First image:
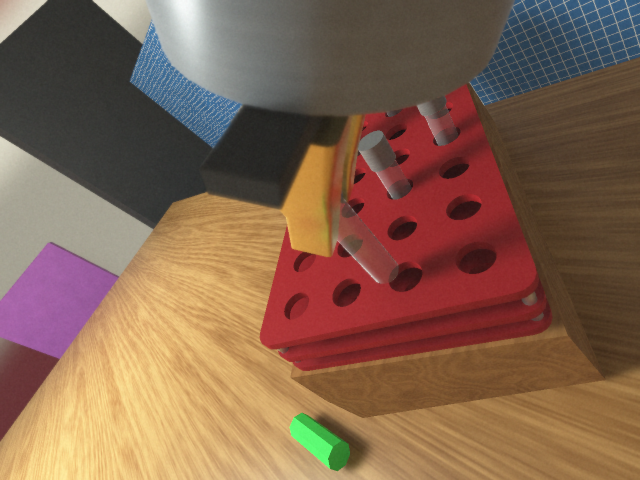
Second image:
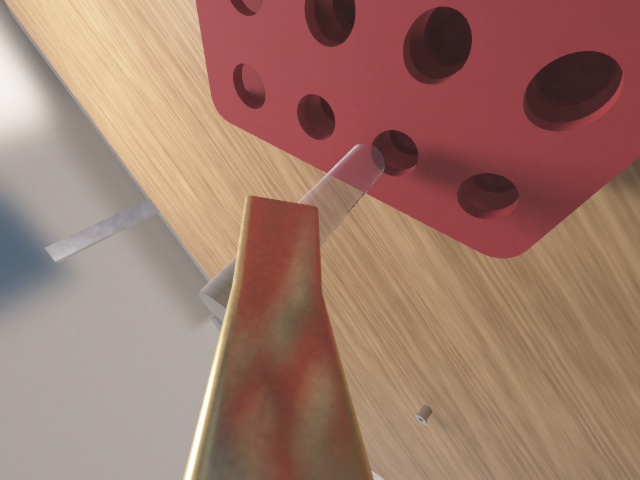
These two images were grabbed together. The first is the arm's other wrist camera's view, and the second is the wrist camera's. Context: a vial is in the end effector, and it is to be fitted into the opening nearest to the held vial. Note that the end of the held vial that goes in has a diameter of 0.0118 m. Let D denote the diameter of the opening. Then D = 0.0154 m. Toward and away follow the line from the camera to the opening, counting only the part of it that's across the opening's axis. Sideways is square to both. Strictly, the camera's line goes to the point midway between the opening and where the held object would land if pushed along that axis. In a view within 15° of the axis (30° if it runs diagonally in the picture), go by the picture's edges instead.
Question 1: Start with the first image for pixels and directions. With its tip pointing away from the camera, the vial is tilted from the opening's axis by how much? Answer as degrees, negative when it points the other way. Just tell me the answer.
2.5
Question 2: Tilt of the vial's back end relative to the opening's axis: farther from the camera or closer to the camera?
closer
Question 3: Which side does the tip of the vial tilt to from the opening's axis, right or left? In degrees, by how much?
right, 1.9°
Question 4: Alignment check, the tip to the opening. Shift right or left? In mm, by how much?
right, 5.1 mm
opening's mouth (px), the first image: (405, 276)
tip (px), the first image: (386, 272)
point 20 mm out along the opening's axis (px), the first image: (384, 248)
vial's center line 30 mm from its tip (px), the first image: (350, 231)
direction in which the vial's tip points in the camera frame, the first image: [0.56, 0.57, 0.60]
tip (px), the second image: (368, 160)
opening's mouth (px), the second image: (393, 154)
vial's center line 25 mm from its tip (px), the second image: (323, 208)
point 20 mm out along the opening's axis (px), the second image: (364, 187)
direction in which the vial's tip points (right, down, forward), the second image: [0.57, -0.65, 0.50]
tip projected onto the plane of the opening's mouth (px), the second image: (377, 150)
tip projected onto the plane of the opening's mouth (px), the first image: (393, 281)
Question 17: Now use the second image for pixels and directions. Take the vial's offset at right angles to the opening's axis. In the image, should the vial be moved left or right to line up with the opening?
Right
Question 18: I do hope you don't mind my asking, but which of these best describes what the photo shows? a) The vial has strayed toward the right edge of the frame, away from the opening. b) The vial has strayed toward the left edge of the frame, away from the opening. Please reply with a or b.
b
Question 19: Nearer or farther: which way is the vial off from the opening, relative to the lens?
Farther
